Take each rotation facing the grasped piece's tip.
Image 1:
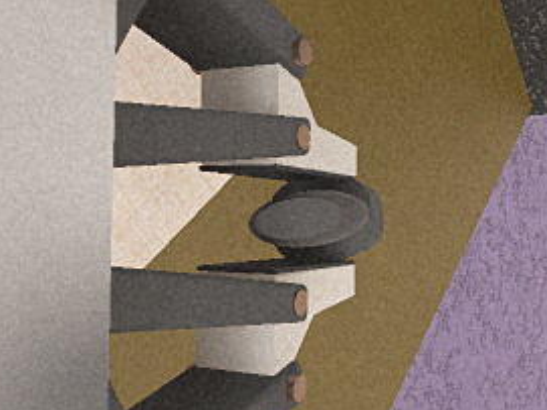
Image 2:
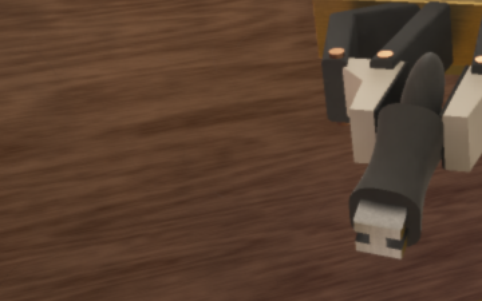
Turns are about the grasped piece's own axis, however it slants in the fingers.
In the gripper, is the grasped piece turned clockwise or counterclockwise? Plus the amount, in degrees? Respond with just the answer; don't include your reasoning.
8° clockwise
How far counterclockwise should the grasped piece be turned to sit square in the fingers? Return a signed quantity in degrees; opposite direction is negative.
8
